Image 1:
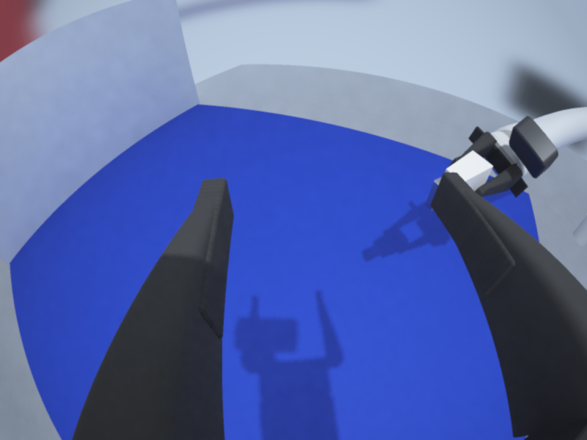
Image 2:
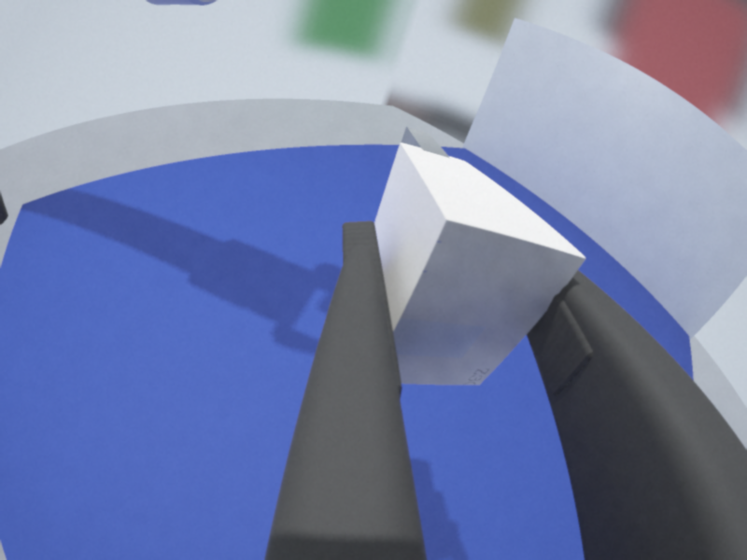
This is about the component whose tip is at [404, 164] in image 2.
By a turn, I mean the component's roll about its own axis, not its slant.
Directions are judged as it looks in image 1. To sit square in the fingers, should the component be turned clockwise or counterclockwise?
Clockwise
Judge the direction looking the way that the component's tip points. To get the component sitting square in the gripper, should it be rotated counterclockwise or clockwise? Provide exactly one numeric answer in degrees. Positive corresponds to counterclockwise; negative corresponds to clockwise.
15
